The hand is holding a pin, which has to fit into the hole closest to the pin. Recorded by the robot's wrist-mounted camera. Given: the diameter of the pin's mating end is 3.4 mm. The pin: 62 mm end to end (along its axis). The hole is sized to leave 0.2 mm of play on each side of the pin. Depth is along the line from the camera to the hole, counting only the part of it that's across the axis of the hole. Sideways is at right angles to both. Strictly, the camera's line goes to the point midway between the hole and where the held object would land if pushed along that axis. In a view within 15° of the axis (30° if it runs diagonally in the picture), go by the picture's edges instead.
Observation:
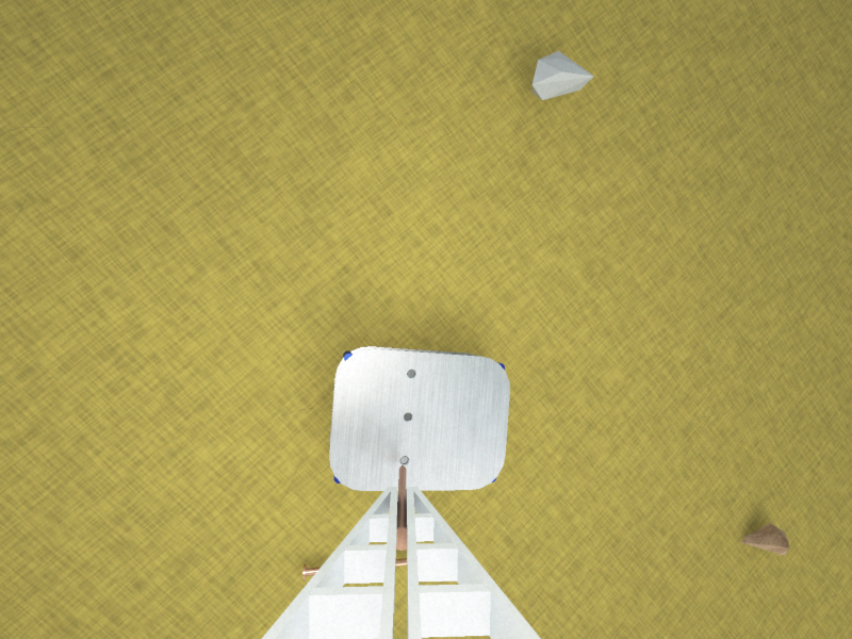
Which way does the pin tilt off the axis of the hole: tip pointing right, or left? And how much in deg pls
Right, 10 degrees
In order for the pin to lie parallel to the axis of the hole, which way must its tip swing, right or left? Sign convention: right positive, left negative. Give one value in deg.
-10
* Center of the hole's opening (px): [404, 460]
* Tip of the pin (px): [402, 465]
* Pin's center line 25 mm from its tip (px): [402, 488]
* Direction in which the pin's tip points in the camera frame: [-0.05, -0.04, 1.00]
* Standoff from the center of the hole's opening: 3 mm
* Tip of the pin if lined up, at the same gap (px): [405, 462]
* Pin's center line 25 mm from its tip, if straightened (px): [412, 485]
